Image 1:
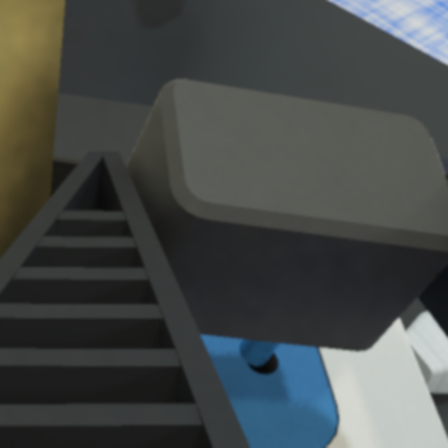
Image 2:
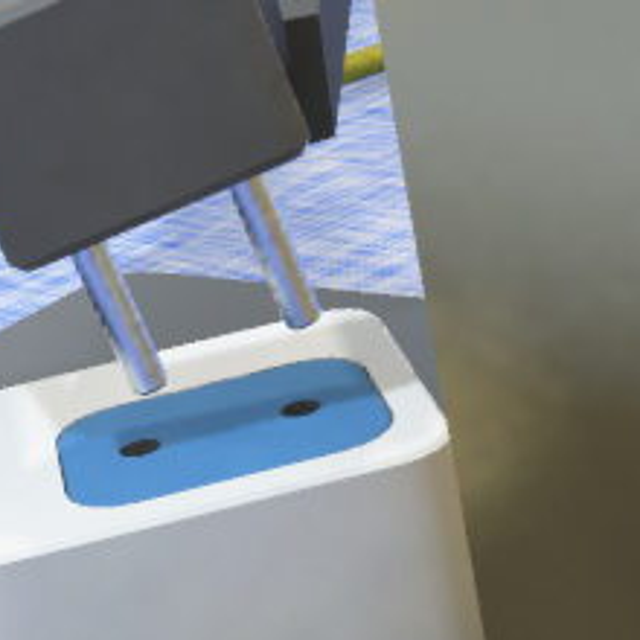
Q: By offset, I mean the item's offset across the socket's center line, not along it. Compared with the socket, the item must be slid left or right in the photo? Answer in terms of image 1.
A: Right
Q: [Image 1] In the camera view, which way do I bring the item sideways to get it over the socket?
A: To the right
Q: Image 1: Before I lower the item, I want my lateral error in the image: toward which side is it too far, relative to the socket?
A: The left.
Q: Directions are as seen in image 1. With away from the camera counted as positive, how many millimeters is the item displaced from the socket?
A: -3.1 mm
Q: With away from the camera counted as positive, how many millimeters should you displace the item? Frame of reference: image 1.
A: 3.1 mm
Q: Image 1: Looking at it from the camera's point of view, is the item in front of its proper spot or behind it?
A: front
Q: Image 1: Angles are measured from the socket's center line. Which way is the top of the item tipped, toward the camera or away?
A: toward
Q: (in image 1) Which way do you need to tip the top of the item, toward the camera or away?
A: away
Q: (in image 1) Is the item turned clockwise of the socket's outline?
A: Yes.
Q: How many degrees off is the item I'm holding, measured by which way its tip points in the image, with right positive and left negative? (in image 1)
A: -11.7°
